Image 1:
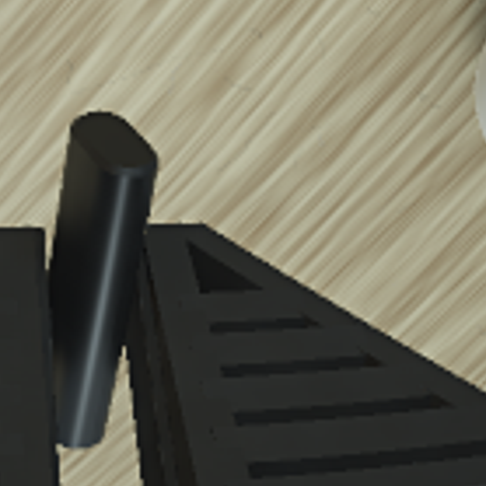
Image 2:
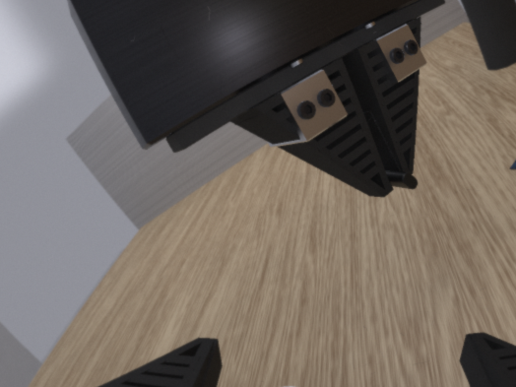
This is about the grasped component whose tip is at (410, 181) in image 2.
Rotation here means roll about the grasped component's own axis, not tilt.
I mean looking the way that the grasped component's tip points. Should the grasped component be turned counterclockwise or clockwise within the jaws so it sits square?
counterclockwise
